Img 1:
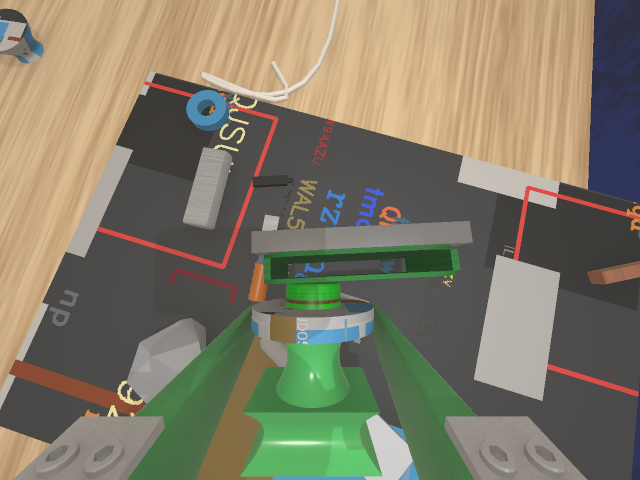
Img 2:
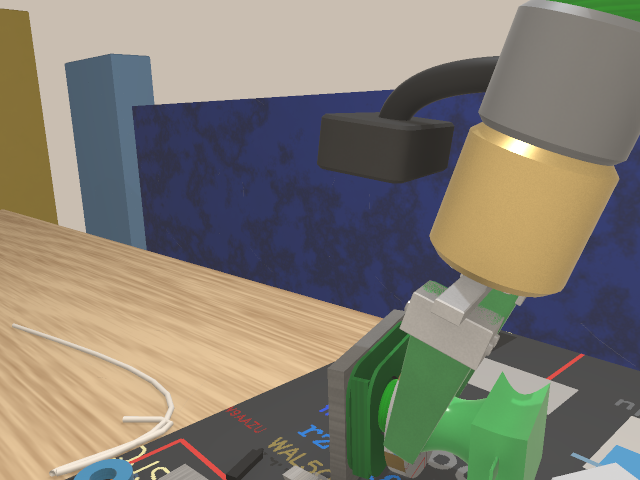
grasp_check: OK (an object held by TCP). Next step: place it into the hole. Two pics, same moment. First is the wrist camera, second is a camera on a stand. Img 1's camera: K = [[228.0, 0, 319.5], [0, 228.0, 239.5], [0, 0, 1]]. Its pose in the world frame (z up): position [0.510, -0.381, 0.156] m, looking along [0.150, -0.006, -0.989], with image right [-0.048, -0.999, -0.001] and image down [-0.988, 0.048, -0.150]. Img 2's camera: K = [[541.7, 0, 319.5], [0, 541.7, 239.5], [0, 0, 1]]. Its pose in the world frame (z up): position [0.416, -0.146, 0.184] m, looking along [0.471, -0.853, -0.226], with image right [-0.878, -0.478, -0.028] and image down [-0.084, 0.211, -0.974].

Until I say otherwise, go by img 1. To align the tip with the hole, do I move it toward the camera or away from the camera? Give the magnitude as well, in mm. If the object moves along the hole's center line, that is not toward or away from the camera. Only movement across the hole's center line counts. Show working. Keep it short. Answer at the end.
Img 1: tip at (313, 282), hole at (319, 280)
Img 2: tip at (389, 405), hole at (389, 405)
Let g be the gap along the axis, d the offset away from img 1's camera, and s the offset to the right in img 1
s ≈ -3.3 mm
In img 1 it looks 0.9 mm out along the axis: 1.0 g - 0.02 d = 0.9
In img 2 it looks 0.0 mm across the axis (down is positive): 0.86 d - 0.51 s = 0.0
Solving: g = 0.9 mm, d = -2.0 mm
Answer: 2.0 mm away
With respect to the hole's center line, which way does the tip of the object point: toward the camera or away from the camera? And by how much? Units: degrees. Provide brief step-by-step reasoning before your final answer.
Tip at (313, 282)
50 mm back along its center line: (313, 390)
If it were straight, that would be at (318, 392)
The difference has a component of 1.9 px away from the camera
At about 1.08 px/mm, that's 1.9 / 1.08 = 1.8 mm
Its rear end leans asin(1.8 / 50) = 2° that way, so its tip points toward the camera
Answer: 2 degrees toward
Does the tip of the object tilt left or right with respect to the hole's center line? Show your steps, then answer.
Tip at (313, 282)
50 mm back along its center line: (313, 390)
If it were straight, that would be at (318, 392)
The difference has a component of 5.1 px left
At about 2.14 px/mm, that's 5.1 / 2.14 = 2.4 mm
Its rear end leans asin(2.4 / 50) = 3° that way, so its tip points right
Answer: right
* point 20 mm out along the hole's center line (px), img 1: (321, 321)
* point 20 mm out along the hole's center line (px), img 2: (427, 414)
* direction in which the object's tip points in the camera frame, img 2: [-0.85, -0.13, 0.50]
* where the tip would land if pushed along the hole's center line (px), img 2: (387, 404)
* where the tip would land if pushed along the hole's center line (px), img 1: (313, 280)
